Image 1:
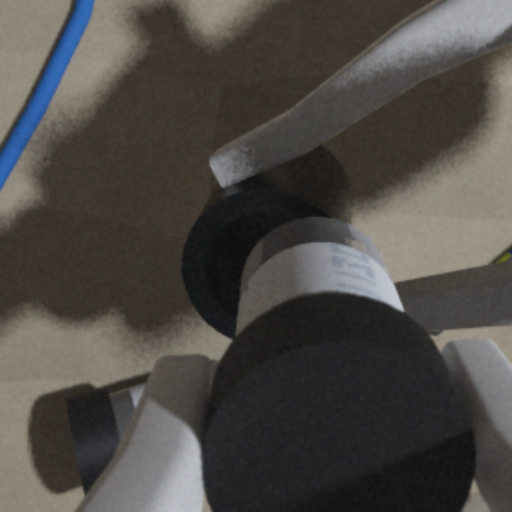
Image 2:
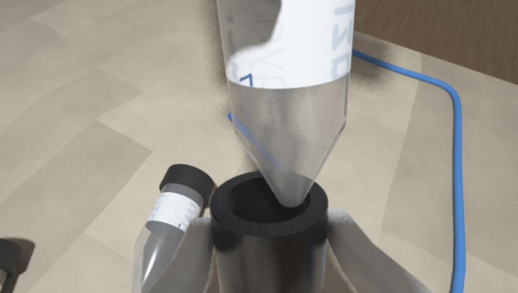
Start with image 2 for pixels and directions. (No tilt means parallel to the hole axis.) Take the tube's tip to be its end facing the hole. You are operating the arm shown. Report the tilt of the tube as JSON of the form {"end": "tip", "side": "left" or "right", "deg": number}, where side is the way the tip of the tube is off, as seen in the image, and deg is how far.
{"end": "tip", "side": "right", "deg": 1.6}
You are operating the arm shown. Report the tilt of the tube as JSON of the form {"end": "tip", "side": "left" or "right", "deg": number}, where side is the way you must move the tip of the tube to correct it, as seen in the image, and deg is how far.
{"end": "tip", "side": "left", "deg": 1.6}
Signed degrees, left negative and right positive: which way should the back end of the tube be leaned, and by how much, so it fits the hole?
+1.6°
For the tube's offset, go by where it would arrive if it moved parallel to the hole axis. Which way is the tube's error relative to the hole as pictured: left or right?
Right
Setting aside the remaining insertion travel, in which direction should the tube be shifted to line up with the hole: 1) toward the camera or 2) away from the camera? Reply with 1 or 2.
2
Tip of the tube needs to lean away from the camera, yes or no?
No
